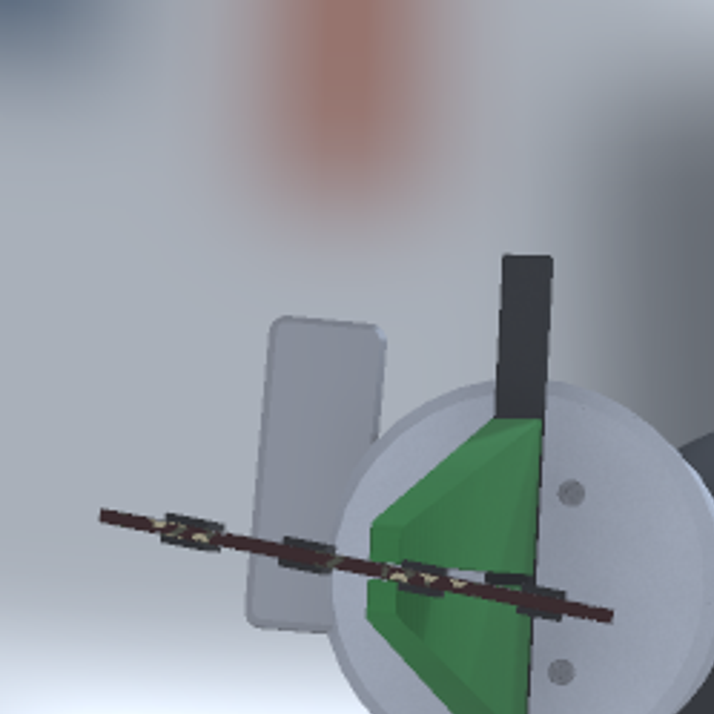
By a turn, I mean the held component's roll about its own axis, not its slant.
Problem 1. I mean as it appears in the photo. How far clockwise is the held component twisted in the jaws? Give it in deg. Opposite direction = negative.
8

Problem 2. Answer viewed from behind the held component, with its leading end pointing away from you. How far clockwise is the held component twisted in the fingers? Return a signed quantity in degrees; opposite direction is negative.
-8
